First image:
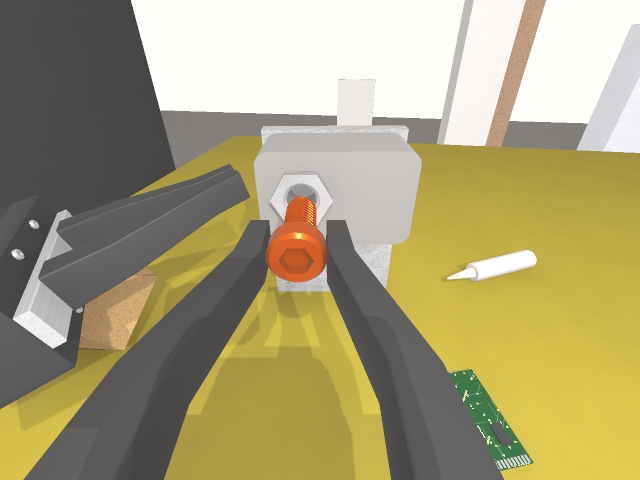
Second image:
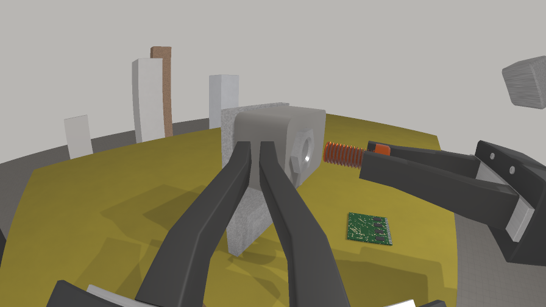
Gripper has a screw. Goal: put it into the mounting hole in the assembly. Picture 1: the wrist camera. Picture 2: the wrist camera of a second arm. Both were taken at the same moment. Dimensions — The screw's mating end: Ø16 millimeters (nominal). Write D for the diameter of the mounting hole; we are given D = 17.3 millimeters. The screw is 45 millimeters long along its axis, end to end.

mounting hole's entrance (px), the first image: [301, 201]
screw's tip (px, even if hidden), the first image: [301, 209]
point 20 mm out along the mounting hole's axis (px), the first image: [299, 217]
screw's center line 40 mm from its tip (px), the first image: [297, 253]
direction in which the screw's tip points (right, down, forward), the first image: [0.00, -0.54, 0.84]
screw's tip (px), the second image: [326, 151]
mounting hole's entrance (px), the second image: [306, 150]
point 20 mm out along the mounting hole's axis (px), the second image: [332, 155]
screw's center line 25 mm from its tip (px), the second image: [359, 158]
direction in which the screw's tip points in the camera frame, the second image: [-0.87, -0.19, 0.46]
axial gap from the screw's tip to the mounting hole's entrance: 15 mm
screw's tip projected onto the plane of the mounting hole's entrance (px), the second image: [307, 148]
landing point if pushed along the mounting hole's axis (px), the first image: [303, 198]

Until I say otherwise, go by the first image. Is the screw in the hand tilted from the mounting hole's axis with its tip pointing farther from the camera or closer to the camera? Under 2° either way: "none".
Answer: none

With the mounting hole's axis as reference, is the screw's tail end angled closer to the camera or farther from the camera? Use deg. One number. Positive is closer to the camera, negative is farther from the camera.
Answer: 0

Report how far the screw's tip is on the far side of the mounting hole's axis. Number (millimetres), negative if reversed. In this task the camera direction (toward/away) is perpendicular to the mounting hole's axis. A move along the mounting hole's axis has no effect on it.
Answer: -2

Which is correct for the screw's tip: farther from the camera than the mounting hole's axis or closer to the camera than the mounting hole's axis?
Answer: closer

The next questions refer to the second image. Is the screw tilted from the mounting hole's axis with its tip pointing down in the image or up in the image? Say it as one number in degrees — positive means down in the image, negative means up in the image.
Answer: 0
